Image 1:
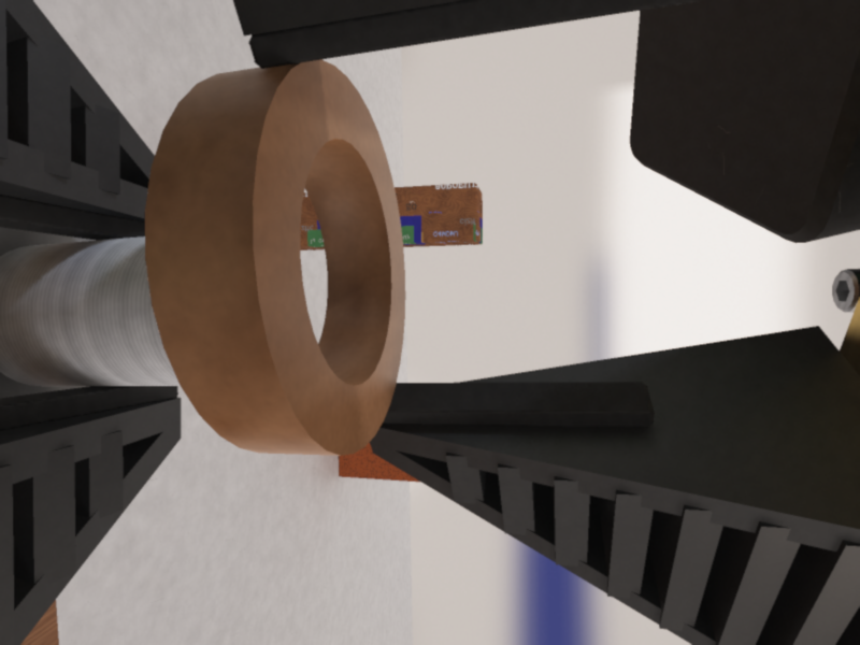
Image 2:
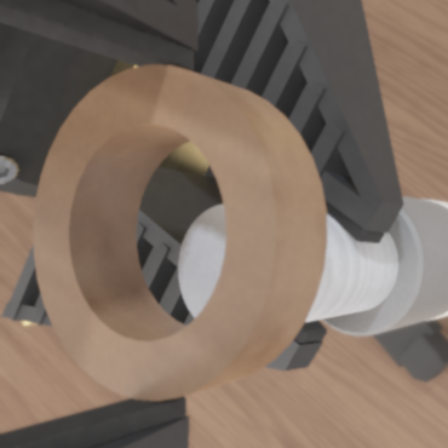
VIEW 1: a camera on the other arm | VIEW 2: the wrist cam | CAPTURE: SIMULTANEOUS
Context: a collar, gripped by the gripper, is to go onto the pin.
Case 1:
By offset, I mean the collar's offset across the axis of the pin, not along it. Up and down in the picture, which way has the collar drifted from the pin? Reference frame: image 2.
Up
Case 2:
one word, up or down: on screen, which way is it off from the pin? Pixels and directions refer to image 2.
up
